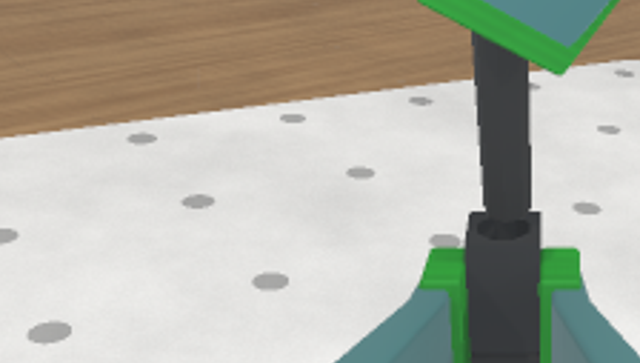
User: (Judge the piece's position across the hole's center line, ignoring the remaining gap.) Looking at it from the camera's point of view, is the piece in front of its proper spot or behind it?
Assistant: behind

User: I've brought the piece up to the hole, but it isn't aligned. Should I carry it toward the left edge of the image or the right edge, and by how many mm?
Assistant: The left edge, 0.8 mm

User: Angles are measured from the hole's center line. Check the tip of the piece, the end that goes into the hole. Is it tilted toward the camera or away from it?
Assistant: Away from it
